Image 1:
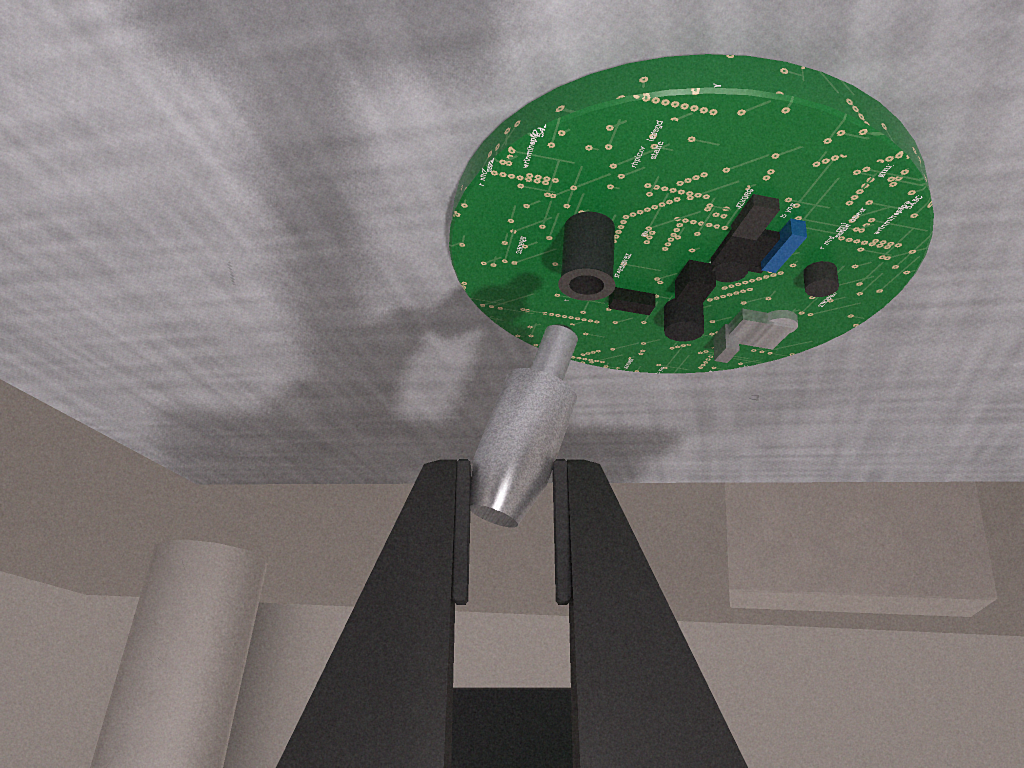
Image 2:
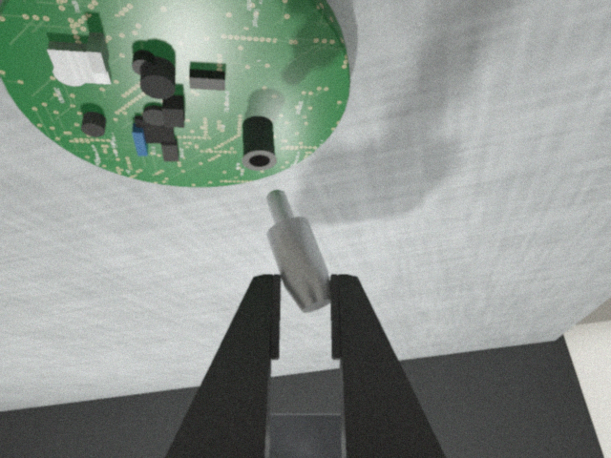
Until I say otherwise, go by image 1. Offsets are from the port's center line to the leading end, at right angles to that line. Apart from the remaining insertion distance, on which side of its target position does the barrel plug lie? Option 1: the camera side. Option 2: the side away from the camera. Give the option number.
1
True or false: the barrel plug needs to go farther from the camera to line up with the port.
True
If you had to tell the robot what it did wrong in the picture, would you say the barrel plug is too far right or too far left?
I'd say it's too far left.
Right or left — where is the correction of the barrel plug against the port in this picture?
Right
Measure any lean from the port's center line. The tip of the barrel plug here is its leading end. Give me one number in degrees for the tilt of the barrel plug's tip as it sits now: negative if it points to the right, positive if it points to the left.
-15°
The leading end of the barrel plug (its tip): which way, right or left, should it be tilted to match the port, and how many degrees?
Left, 15°
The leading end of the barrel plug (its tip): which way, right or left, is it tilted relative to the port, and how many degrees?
Right, 15°
